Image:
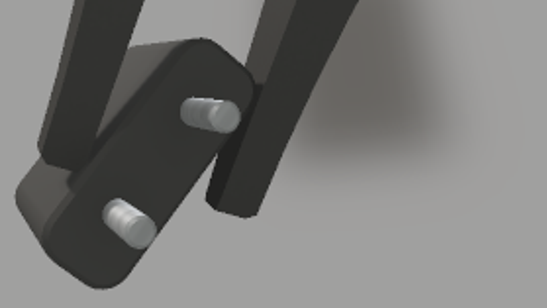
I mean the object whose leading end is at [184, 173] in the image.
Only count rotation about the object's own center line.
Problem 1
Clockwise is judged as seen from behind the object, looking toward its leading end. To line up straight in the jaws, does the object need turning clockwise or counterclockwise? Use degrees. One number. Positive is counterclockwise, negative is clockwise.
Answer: -21

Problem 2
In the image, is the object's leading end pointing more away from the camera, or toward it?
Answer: Toward

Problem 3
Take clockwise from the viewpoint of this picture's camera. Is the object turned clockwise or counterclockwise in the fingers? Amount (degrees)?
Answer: Clockwise, 21°
